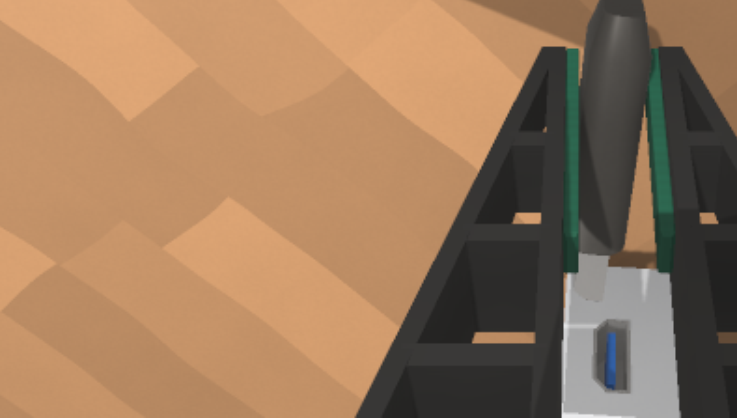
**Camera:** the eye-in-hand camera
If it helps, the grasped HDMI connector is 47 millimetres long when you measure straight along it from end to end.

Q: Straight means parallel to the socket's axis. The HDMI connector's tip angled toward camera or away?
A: toward
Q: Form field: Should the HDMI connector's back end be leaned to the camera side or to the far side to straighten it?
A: The back end should be leaned 9.2° to the camera side.
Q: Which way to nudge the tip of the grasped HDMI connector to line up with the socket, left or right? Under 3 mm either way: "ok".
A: Right
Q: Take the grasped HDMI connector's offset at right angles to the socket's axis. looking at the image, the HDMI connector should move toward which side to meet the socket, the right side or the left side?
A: the right side
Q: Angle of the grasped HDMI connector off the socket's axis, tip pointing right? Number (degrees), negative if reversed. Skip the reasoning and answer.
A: -2.7
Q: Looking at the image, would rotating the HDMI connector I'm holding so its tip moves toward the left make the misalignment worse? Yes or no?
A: Yes
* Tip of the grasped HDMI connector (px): (587, 274)
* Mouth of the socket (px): (611, 354)
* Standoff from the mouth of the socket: 17.2 mm
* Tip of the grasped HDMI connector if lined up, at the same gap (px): (619, 277)
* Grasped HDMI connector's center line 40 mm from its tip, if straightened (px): (603, 63)
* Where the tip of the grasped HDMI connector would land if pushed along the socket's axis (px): (581, 352)
